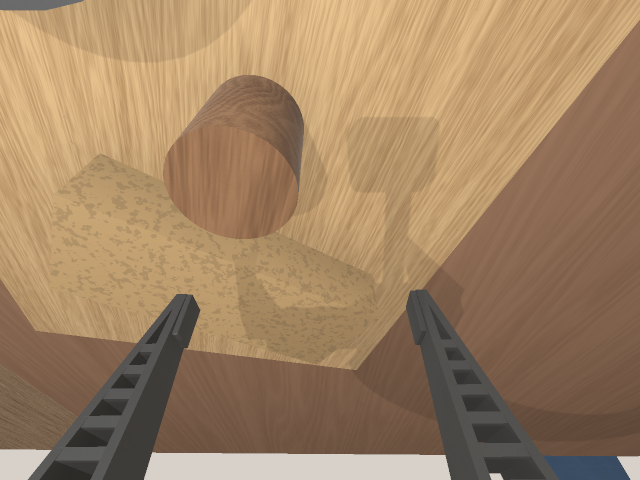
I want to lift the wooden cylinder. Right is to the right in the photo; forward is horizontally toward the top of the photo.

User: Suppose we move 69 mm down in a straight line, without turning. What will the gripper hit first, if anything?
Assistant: Nothing
